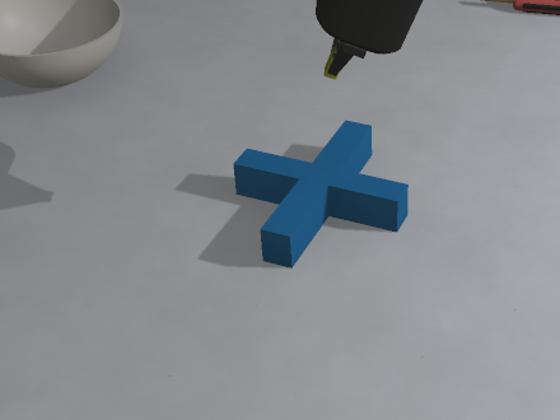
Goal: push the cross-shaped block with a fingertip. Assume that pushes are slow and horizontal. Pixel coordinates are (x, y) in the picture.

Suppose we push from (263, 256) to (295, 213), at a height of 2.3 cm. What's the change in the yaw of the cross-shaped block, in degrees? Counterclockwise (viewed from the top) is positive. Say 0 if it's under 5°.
0
